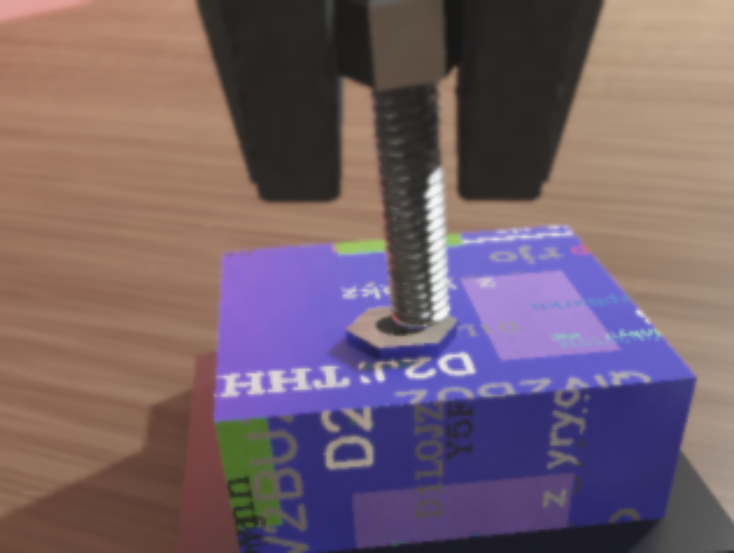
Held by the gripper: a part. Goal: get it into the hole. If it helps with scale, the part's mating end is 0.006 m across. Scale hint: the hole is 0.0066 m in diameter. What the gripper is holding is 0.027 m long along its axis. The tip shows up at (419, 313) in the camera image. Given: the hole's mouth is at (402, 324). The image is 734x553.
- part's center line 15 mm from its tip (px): (408, 148)
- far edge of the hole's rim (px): (402, 313)
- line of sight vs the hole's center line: 69°
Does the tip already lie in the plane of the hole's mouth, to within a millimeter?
no
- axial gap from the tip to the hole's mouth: 7.8 mm
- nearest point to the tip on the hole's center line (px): (400, 255)
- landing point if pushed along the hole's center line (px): (420, 387)
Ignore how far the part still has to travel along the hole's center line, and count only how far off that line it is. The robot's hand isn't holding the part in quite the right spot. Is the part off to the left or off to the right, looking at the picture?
It's off to the right.
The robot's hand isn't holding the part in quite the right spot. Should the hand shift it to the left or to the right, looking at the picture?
It should shift it to the left.
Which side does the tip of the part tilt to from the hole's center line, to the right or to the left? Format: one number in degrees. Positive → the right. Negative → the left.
3
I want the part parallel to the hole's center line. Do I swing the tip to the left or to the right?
left
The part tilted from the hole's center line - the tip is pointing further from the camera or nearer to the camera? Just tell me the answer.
further
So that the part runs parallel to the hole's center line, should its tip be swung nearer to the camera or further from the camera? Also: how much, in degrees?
9° nearer
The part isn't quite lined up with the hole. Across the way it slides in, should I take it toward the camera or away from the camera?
away
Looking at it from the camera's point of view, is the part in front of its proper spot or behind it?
front
